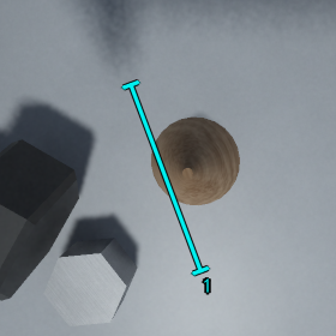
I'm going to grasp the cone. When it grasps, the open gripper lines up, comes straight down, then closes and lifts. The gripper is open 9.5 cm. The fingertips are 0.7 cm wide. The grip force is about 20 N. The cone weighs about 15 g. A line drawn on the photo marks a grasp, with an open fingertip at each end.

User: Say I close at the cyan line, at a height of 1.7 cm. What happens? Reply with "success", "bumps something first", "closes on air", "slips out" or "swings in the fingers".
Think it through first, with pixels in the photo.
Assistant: Open fingertips: (130, 84) and (200, 270)
Way in: clear.
The fingers overlap it by 0.8 cm from their tips.
They meet a corner or a slope.
That's too steep for friction to hold.
Answer: slips out
